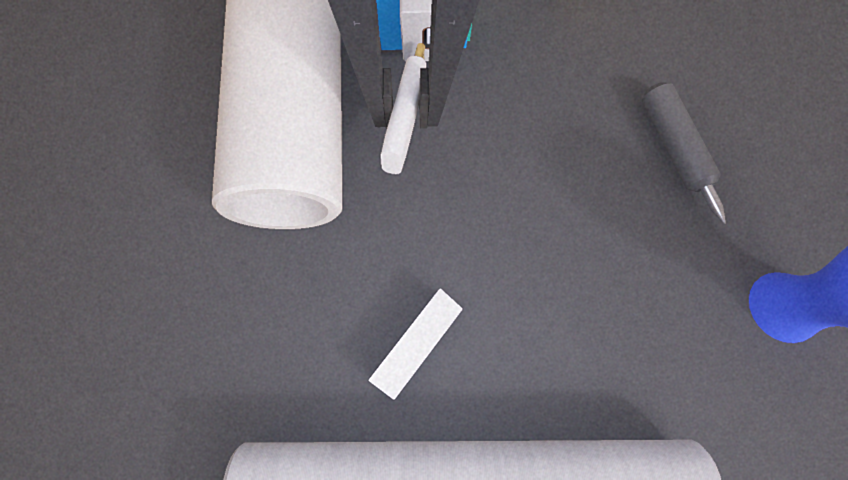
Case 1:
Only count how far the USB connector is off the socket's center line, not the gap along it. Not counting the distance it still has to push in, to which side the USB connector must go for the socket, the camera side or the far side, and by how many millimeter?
To the camera side, 2.4 mm.
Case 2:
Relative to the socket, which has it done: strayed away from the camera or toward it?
away
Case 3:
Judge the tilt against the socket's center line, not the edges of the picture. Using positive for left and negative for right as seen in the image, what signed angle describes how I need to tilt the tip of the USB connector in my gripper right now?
13°
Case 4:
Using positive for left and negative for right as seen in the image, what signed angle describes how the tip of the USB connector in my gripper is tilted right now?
-13°
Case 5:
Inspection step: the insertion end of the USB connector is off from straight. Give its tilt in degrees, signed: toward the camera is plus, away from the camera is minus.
-9°
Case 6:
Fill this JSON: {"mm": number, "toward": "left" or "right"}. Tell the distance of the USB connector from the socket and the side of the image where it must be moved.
{"mm": 2.6, "toward": "right"}
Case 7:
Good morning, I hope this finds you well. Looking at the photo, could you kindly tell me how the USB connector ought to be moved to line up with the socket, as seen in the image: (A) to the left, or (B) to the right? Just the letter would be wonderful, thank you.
B
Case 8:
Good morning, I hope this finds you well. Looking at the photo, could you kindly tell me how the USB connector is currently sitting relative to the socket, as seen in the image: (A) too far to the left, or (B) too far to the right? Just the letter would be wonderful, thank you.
A
